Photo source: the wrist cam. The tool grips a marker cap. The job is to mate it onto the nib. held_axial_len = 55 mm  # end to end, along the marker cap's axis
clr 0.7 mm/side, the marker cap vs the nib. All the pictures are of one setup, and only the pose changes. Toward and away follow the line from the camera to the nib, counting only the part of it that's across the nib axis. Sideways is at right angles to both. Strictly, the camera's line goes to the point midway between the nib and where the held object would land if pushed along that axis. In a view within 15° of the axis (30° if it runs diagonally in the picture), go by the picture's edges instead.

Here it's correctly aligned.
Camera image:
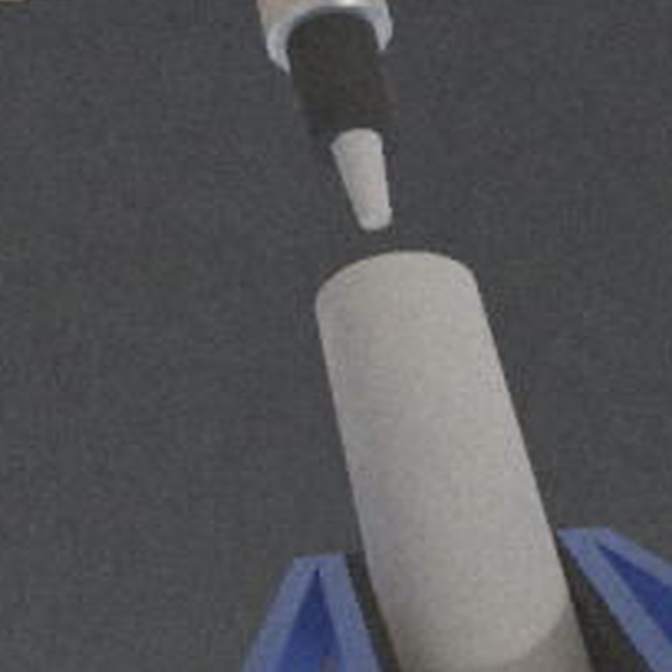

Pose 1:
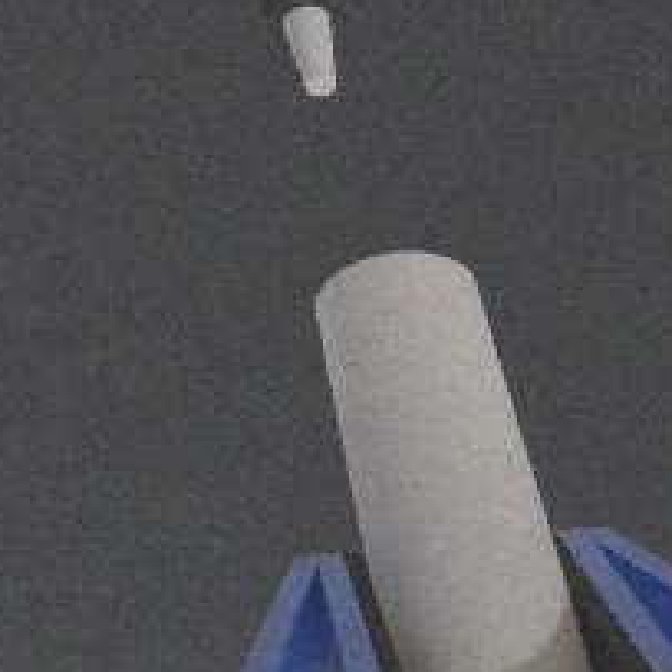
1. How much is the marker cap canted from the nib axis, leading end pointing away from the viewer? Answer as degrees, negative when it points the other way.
-2
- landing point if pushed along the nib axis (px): (347, 110)
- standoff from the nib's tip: 19 mm

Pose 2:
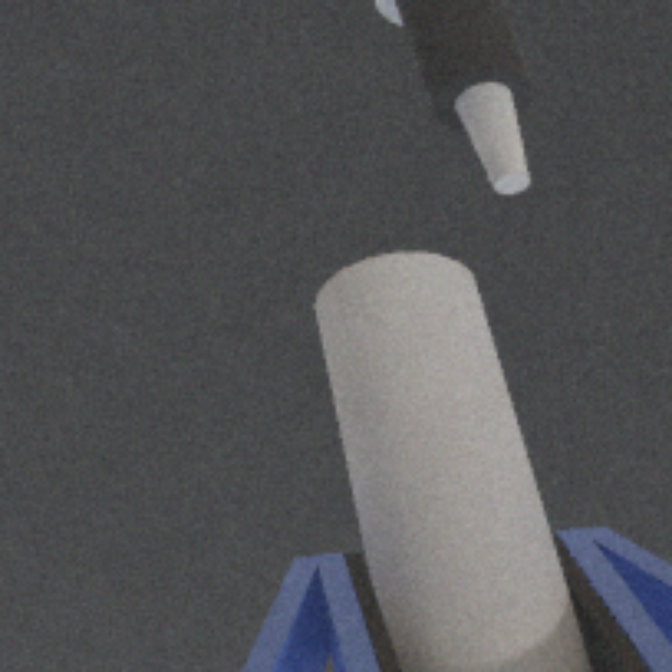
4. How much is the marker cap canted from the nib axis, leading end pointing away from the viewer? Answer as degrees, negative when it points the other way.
0
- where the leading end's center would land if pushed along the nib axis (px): (391, 286)
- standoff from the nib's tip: 1 mm

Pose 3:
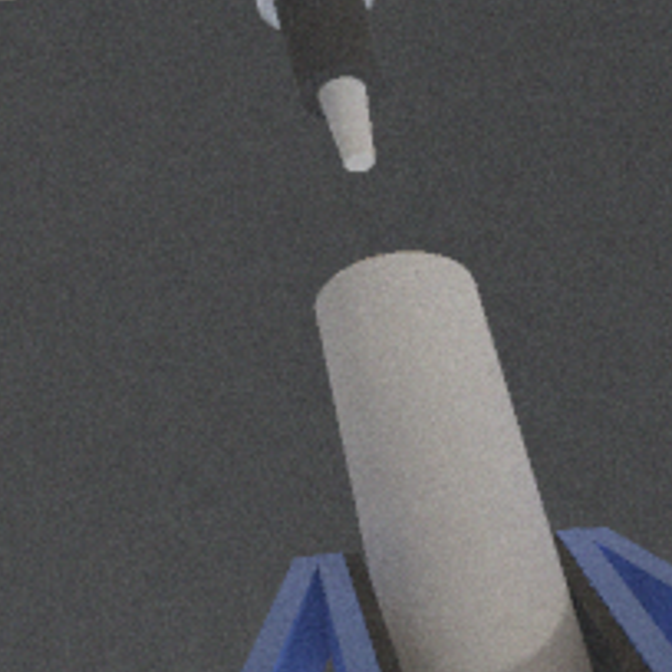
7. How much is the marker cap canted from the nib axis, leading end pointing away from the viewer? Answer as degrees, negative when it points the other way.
0
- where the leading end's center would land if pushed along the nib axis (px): (360, 162)
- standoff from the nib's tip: 13 mm

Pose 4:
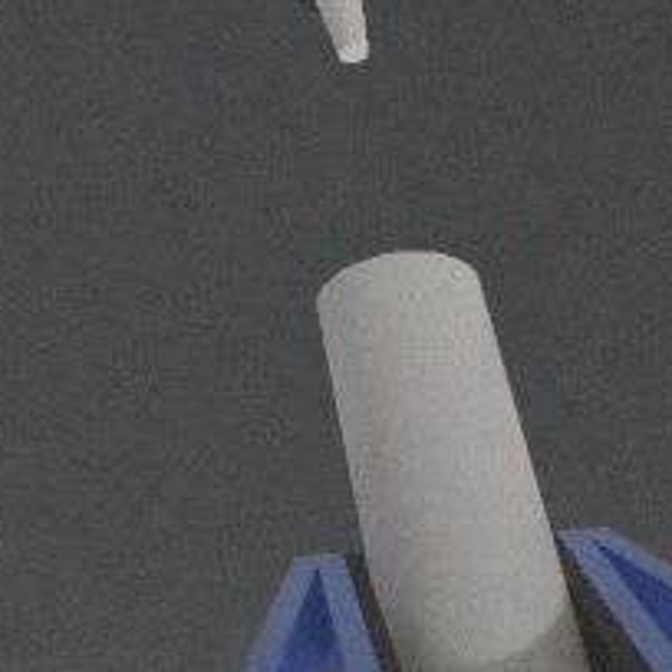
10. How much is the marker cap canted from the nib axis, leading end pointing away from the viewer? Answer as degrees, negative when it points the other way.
-3
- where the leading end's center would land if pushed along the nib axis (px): (339, 65)
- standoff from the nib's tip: 24 mm

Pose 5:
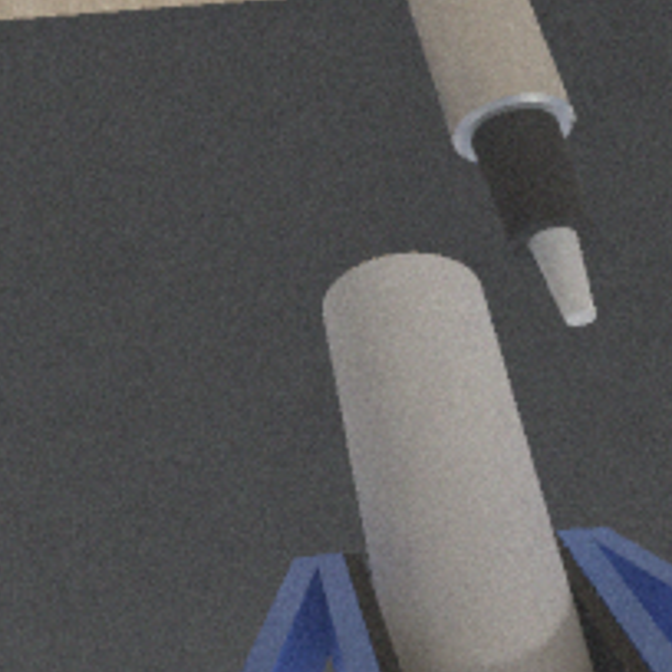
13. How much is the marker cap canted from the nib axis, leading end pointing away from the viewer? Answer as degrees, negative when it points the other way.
6
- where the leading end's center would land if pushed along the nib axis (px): (392, 267)
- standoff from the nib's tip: 3 mm

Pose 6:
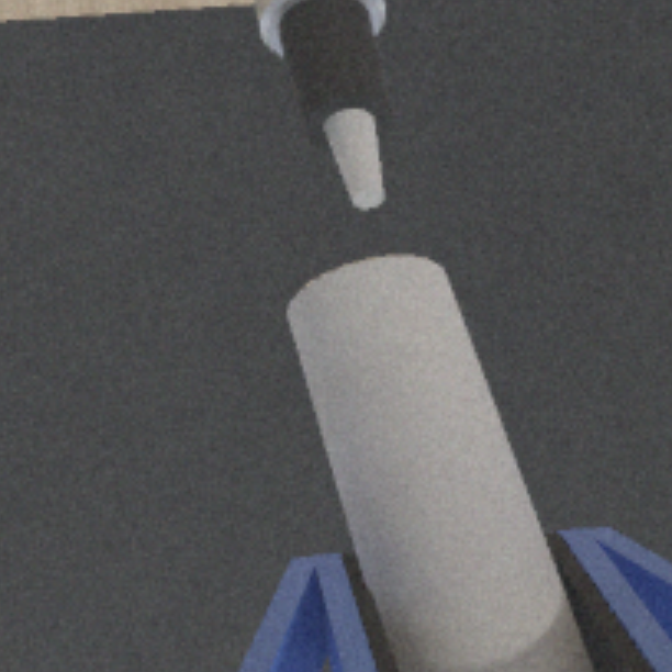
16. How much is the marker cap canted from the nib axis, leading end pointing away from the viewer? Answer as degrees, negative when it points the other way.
-9
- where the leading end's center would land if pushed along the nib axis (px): (344, 206)
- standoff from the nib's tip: 8 mm

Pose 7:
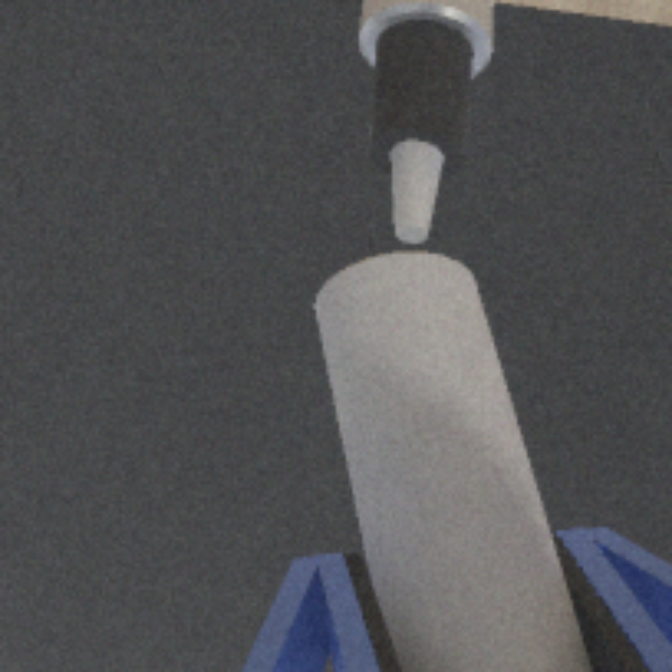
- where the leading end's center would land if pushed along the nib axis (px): (397, 243)
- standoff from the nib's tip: 5 mm
